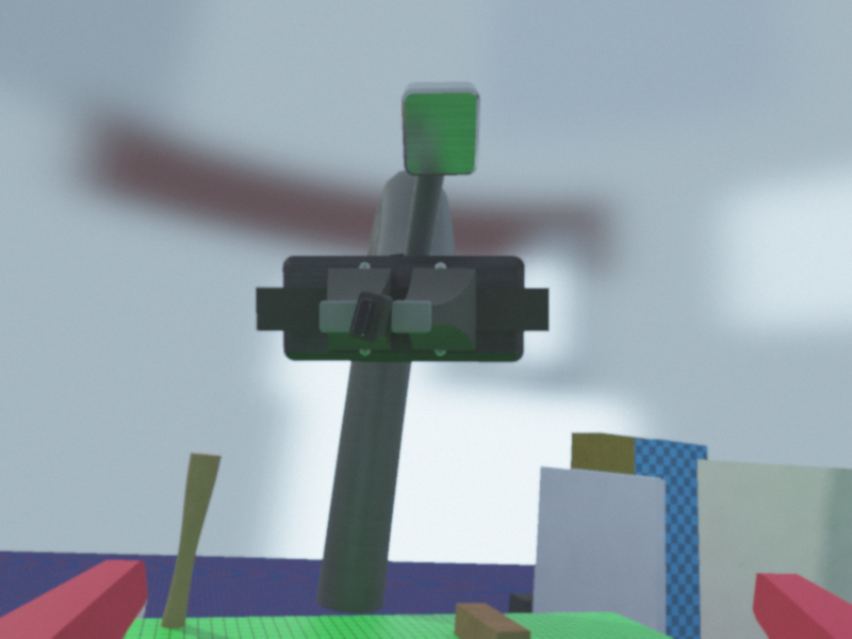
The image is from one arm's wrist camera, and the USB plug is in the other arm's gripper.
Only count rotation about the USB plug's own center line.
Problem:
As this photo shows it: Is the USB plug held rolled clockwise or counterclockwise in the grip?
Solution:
Clockwise
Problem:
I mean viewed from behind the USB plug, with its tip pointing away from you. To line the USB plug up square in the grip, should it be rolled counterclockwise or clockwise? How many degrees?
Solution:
Clockwise, 15 deg
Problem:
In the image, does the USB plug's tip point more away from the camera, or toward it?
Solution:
Toward
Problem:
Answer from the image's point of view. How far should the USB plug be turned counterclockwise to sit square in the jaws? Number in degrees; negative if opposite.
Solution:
+15
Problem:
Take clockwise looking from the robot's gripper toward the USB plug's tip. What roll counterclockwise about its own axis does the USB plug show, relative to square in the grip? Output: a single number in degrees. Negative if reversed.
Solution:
+15
